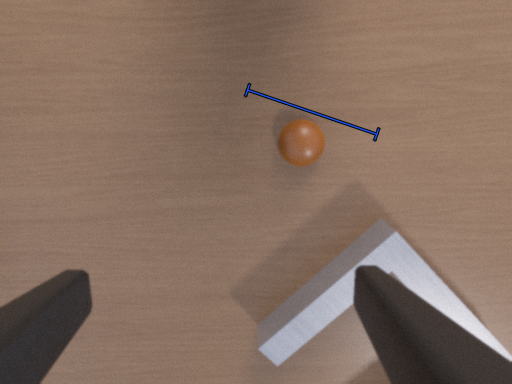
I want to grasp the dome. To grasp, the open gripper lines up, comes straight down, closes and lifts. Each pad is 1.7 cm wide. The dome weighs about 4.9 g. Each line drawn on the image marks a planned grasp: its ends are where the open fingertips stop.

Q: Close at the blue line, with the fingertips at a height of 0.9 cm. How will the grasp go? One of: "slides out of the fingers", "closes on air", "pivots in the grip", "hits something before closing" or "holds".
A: closes on air
